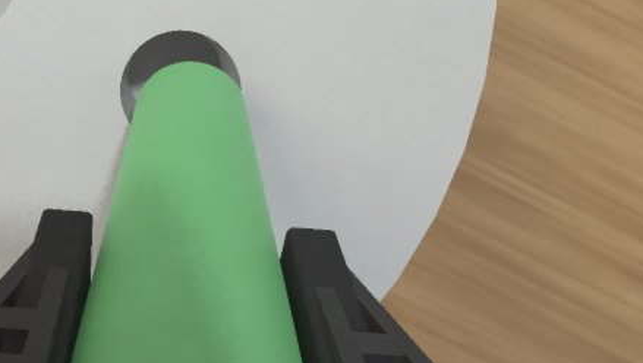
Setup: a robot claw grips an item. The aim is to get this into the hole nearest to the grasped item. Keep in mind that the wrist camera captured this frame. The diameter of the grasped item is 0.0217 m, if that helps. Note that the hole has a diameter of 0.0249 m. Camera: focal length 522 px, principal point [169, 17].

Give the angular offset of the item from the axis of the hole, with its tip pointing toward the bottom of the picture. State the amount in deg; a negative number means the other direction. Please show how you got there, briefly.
Tip at [190, 110]
50 mm back along its center line: [187, 319]
If it were straight, that would be at [221, 198]
The difference has a component of 128.7 px toward the bottom of the picture
At about 9.6 px/mm, that's 128.7 / 9.6 = 13.4 mm
Its rear end leans asin(13.4 / 50) = 16° that way, so its tip points toward the top of the picture
Answer: -16

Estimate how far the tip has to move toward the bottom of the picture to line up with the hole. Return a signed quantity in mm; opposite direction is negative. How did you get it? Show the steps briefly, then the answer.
Tip at [190, 110], hole at [180, 90]
Gap along the axis ≈ 3.6 mm
Pushed straight in, it lands at [189, 107]
Its miss has a component of 16.8 px toward the bottom of the picture
Scale that way ≈ 4.88 px/mm
Offset = 16.8 / 4.88 = 3.4 mm
Answer: -3.4

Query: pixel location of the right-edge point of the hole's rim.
[241, 90]

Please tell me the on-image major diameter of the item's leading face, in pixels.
97

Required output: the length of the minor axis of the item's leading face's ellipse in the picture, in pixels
88

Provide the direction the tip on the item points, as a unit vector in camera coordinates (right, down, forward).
[0.05, -0.27, 0.96]

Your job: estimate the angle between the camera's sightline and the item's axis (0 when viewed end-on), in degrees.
26

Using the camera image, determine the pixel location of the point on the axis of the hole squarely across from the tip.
[181, 93]
